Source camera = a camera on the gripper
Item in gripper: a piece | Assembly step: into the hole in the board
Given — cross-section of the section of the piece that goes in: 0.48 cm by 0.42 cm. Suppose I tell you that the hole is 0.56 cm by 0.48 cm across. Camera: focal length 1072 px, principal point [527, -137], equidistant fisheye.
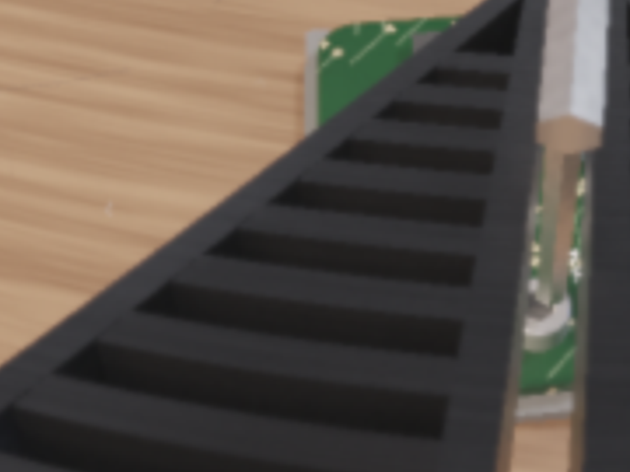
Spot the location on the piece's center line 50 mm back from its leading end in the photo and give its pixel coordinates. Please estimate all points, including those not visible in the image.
[568, 86]
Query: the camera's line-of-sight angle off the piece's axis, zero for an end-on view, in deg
26°
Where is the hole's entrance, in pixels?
[538, 305]
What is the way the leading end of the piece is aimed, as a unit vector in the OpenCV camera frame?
[-0.02, 0.76, 0.65]
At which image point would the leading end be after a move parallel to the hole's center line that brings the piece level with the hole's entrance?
[549, 306]
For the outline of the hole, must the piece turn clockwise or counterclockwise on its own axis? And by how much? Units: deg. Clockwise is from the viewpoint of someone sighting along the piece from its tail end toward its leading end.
Unclear from this view: somewhere between 0° and 29° counterclockwise. I'd look again from closer, or from another side.
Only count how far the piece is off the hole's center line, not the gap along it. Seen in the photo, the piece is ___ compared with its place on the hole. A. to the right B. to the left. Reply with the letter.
A
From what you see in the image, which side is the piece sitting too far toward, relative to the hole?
The right
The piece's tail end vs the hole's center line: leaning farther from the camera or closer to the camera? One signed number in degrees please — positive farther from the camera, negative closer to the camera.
1
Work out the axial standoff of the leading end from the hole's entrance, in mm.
4.4 mm
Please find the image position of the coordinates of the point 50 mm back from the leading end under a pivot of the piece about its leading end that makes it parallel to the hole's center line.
[564, 92]
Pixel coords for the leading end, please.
[550, 293]
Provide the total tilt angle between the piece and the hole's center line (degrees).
1°
